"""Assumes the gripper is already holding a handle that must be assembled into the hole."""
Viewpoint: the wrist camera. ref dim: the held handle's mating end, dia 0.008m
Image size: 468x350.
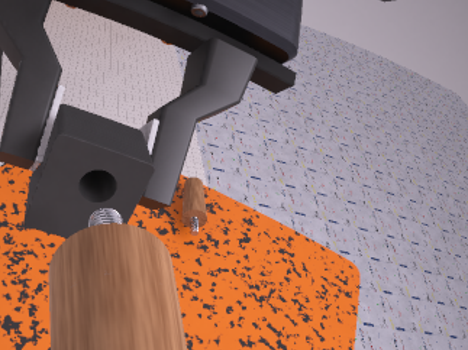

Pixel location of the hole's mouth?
[97, 186]

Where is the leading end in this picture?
[105, 221]

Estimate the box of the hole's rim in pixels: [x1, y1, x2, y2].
[78, 169, 116, 202]

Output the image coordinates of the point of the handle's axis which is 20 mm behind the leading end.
[111, 277]

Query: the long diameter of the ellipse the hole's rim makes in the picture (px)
38

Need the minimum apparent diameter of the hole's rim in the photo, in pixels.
33

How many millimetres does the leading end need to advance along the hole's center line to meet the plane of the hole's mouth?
10 mm

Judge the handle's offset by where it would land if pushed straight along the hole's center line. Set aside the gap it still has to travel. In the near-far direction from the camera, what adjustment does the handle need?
Move it nearer the camera.

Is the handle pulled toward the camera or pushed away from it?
pushed

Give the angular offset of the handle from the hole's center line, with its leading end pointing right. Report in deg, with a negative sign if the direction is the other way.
0

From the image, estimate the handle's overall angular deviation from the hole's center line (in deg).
0
